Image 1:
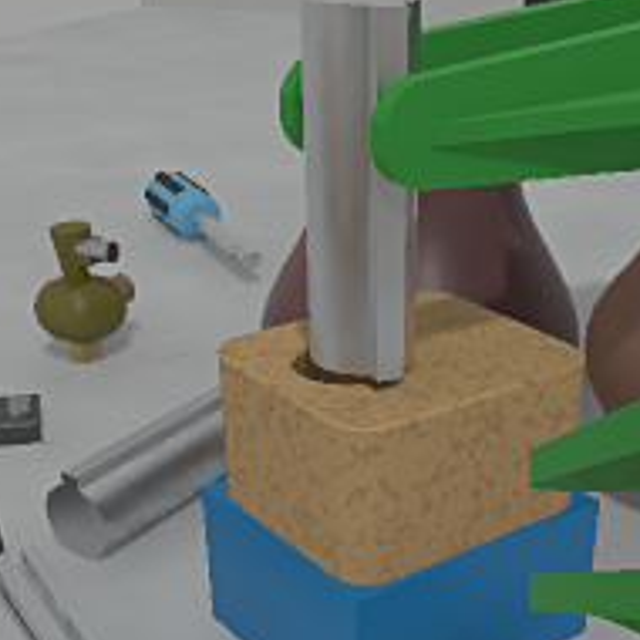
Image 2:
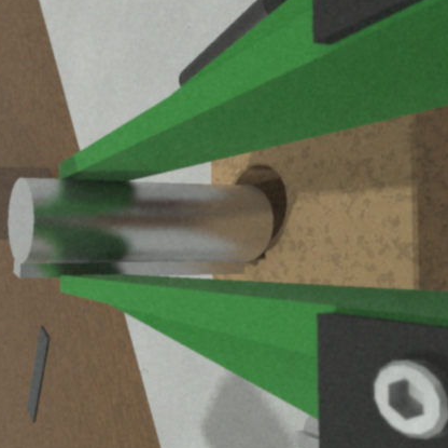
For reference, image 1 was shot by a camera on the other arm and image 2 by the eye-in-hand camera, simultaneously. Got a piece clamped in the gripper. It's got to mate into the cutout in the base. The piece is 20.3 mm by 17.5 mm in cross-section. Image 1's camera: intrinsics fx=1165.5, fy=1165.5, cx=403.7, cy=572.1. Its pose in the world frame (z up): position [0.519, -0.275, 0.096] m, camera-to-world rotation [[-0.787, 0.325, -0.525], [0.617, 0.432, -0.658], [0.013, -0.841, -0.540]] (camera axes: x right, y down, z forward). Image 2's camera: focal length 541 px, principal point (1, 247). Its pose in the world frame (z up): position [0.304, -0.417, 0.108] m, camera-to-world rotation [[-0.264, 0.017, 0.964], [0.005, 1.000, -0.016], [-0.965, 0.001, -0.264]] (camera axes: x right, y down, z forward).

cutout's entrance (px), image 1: (347, 361)
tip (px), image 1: (362, 354)
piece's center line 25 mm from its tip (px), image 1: (361, 204)
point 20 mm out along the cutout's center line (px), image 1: (345, 246)
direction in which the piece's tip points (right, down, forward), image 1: [-0.01, 0.84, 0.54]
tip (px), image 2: (244, 223)
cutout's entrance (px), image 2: (254, 205)
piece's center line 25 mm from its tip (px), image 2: (148, 222)
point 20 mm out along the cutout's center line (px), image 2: (178, 203)
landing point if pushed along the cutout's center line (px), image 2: (254, 223)
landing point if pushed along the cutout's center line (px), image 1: (362, 369)
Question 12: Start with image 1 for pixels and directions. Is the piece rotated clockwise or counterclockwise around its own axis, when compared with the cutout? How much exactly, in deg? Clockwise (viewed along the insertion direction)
13.5 deg clockwise
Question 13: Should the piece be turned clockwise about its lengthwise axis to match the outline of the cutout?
no
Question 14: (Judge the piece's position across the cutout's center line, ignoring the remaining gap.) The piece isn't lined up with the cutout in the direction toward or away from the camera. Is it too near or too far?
Too near
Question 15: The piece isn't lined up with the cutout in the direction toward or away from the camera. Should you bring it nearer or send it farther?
Farther
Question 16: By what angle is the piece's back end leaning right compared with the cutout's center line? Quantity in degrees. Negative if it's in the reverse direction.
+0.1
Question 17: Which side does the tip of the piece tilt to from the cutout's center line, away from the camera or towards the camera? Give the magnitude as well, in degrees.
0.1 deg away
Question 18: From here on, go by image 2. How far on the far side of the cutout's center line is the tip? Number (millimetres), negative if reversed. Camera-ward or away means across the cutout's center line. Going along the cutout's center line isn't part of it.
-0.5
